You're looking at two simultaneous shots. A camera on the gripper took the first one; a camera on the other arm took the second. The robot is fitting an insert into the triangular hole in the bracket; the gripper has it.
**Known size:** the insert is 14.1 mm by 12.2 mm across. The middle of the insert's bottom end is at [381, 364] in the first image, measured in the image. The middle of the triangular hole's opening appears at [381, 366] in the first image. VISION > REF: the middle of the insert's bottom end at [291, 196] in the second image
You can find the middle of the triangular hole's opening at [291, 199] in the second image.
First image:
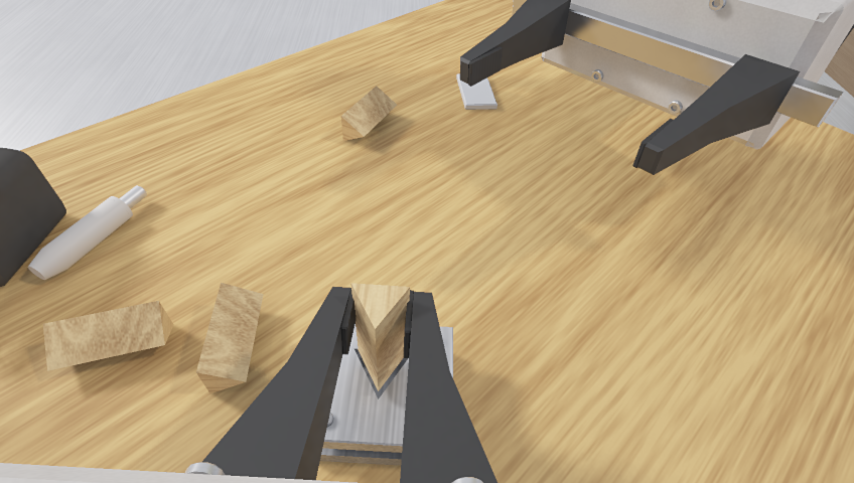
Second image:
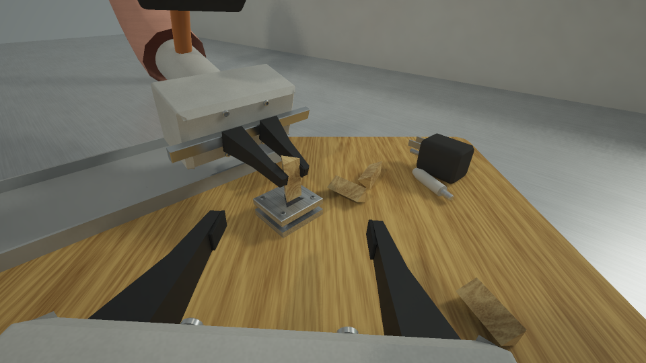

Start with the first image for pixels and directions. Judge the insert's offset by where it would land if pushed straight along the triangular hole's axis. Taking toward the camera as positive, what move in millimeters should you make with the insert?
-0.8 mm
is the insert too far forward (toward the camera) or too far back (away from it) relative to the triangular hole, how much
too far forward, 0.8 mm
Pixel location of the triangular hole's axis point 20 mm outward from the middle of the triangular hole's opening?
[380, 329]
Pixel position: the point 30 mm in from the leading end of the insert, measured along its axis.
[378, 303]
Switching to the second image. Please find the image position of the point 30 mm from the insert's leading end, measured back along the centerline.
[288, 161]
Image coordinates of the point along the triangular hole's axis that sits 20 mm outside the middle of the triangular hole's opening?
[290, 177]
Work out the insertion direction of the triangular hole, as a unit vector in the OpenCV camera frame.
[0.00, 0.83, 0.56]
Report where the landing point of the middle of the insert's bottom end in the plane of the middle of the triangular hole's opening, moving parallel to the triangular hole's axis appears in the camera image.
[291, 199]
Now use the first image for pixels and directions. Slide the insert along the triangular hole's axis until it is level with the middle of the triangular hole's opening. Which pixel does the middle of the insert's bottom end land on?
[381, 368]
